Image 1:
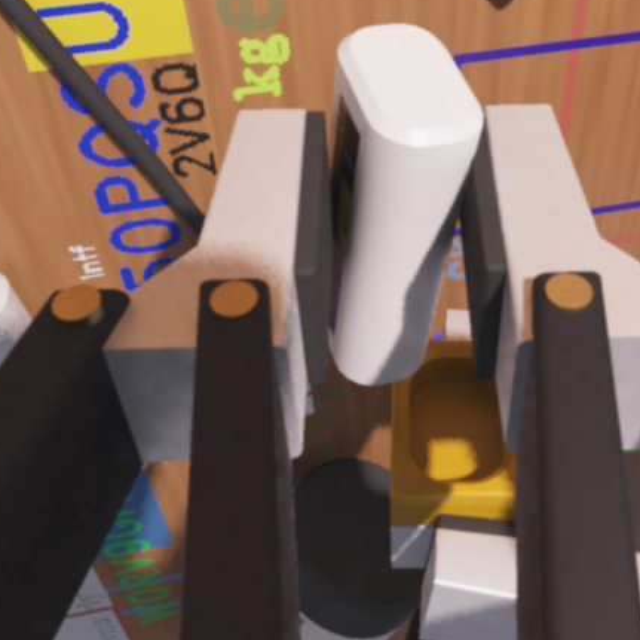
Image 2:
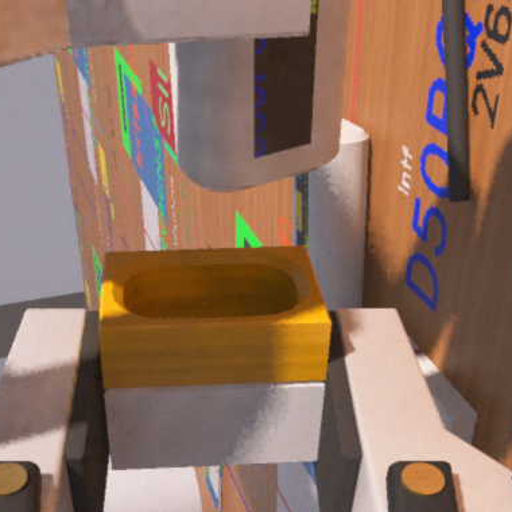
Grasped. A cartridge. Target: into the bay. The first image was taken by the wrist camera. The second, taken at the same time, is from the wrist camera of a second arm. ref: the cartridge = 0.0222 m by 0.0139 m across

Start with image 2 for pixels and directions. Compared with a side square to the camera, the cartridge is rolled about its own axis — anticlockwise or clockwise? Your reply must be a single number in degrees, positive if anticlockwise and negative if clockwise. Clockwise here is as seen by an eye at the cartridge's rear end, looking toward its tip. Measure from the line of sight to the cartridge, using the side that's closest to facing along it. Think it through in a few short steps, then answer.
Across its tip, its midline runs from [193, 179] to [320, 145]
Square to the camera, that would run from [187, 162] to [329, 160]
So it's rolled about 27° anticlockwise
Final answer: 27

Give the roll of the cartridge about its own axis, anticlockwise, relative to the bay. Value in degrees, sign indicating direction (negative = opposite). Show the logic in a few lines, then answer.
Across its tip, its midline runs from [193, 179] to [320, 145]
Matched to the bay, that would run from [187, 166] to [328, 156]
So it's rolled about 20° anticlockwise
Final answer: 20

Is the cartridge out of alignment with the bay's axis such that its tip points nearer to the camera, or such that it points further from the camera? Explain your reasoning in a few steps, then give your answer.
If it were straight, the cartridge would be seen about 69° from end-on
It's seen about 61° from end-on
Its rear end leans 69 - 61 = 8° nearer to the camera, so its tip points further from the camera
Final answer: Further

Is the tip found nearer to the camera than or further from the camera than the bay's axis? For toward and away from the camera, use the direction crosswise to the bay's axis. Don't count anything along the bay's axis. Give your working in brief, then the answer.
Image 2: tip at [258, 161], bay at [210, 282]
Image 1: tip at [366, 328], bay at [456, 411]
Let g be the gap along the axis, d the offset away from image 2's camera, and s the offset to the right in image 2
s ≈ 6.2 mm
In image 2 it looks 16.6 mm out along the axis: 0.87 g + 0.49 d - 0.02 s = 16.6
In image 1 it looks -14.7 mm across the axis (right is positive): -1.0 d + 0.01 s = -14.7
Solving: g = 10.9 mm, d = 14.8 mm
Final answer: Further

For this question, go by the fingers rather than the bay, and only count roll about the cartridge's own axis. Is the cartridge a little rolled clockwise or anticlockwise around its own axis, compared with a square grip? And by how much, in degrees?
18° anticlockwise

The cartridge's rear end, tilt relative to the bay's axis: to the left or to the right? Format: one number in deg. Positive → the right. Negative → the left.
-2

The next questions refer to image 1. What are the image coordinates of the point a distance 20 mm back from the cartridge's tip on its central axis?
[381, 242]

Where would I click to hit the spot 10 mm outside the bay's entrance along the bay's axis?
[459, 372]

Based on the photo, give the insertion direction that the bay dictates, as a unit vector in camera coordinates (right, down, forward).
[0.00, 0.73, 0.68]

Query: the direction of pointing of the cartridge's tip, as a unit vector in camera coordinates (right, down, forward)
[-0.13, 0.69, 0.71]

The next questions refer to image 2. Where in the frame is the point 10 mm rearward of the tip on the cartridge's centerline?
[258, 92]

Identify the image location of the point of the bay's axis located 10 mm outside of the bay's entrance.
[210, 212]

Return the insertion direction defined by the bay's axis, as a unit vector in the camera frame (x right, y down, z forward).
[0.01, 0.79, 0.61]

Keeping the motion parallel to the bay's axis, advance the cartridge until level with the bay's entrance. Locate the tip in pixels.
[255, 233]

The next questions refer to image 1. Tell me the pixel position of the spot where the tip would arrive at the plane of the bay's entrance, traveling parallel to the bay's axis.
[368, 371]
